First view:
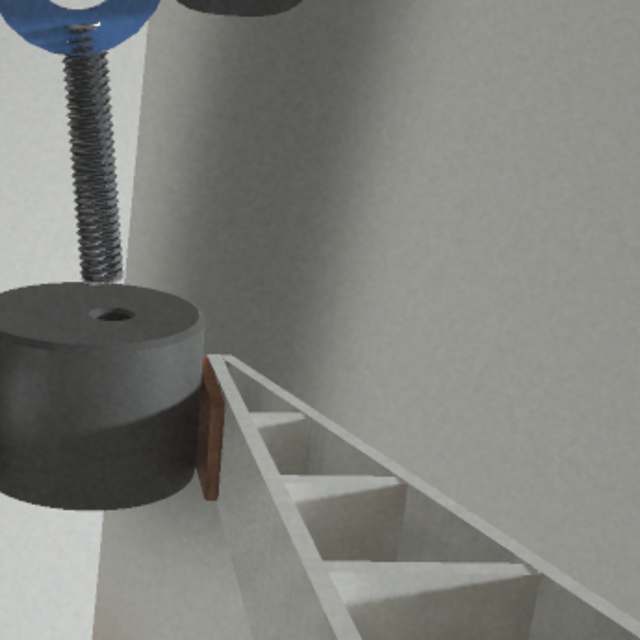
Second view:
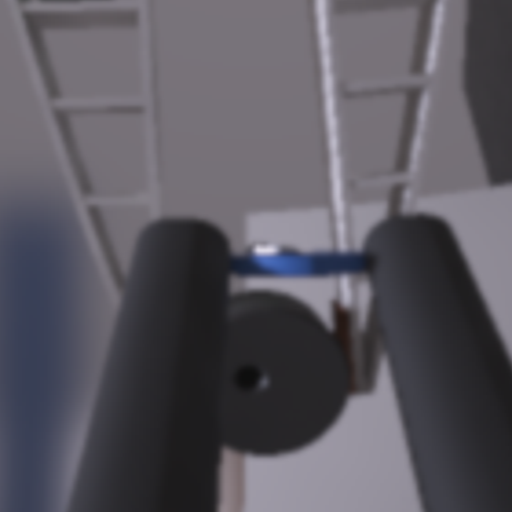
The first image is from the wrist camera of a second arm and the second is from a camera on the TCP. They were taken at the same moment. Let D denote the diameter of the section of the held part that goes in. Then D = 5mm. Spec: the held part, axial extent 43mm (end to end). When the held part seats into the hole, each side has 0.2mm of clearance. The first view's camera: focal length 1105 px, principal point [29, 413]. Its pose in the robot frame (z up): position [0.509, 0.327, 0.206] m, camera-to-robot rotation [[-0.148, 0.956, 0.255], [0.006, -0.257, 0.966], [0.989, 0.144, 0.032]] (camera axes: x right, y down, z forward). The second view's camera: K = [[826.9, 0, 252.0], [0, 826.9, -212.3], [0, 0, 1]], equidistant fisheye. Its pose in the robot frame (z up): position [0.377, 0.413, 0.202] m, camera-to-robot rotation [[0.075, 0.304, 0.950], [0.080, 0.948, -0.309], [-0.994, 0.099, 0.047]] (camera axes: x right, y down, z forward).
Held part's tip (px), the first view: [102, 278]
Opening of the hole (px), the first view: [111, 314]
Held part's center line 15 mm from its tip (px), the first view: [91, 145]
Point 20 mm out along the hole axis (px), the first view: [117, 168]
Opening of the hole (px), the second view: [249, 378]
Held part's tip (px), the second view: [258, 256]
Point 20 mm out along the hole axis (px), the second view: [256, 407]
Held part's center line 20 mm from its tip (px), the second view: [279, 260]
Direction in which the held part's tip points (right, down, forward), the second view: [-0.16, 0.50, 0.85]
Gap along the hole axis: 12 mm
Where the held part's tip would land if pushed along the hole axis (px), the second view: [254, 248]
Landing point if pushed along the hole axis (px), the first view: [99, 379]
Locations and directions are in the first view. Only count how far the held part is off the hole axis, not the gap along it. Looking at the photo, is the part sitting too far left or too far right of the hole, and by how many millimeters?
Too far left, 1 mm
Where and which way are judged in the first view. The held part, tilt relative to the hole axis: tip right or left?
Right
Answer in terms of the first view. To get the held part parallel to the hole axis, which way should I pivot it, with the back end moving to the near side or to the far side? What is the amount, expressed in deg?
Far side, 5°
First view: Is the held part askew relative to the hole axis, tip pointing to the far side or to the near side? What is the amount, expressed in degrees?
Far side, 5°
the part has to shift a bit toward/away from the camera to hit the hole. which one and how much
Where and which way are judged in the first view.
away, 27 mm
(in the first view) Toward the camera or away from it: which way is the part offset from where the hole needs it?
Toward
